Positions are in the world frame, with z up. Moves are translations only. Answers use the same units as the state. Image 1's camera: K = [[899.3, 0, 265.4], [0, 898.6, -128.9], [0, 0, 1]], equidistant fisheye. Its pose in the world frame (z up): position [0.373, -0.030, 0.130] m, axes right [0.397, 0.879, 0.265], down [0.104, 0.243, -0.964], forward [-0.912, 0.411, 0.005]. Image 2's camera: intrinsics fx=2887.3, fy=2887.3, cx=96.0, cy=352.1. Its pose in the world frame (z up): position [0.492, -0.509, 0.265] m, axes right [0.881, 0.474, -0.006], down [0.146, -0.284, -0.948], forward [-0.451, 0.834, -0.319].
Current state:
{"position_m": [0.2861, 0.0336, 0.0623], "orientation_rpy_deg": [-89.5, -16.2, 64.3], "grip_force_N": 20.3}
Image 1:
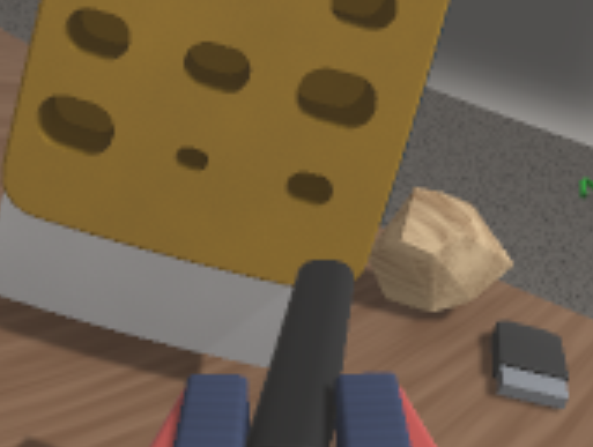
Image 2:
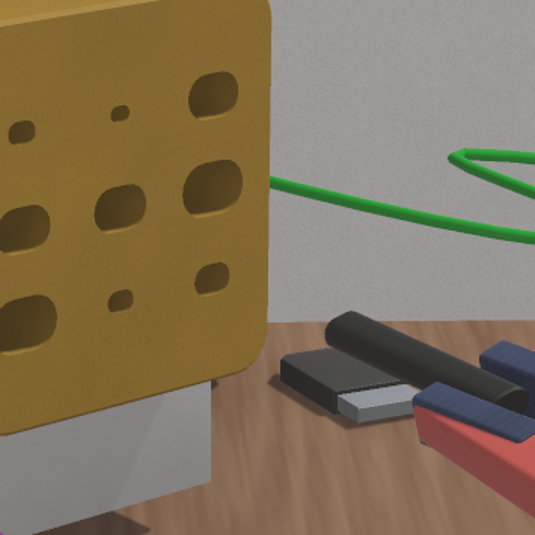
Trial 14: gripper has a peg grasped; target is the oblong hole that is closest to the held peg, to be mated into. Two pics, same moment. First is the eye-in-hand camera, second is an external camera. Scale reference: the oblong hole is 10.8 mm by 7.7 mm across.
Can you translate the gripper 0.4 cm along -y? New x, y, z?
[0.2861, 0.0296, 0.0623]
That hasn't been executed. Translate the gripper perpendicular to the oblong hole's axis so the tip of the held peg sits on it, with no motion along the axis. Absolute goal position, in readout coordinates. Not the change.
[0.2858, 0.0328, 0.0634]
